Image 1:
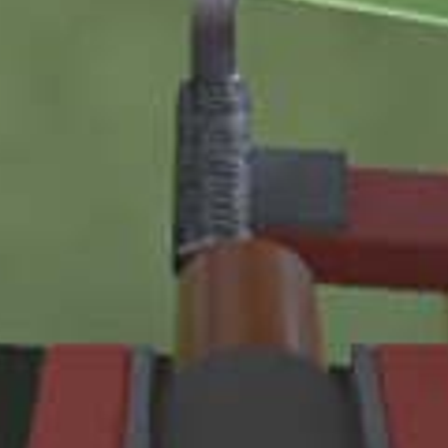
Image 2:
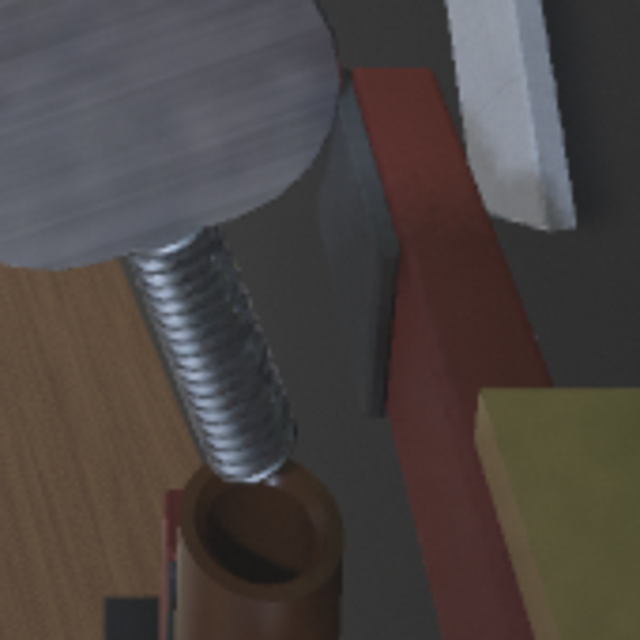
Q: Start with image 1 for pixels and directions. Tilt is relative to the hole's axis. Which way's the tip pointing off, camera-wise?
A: Away from the camera.

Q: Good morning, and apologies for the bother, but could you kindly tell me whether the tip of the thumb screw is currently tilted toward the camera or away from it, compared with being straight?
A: Away

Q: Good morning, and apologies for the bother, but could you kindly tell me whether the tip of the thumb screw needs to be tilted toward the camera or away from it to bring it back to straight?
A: Toward

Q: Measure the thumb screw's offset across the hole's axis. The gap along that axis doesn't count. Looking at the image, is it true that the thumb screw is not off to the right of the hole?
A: Yes

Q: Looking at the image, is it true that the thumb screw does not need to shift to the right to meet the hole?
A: No
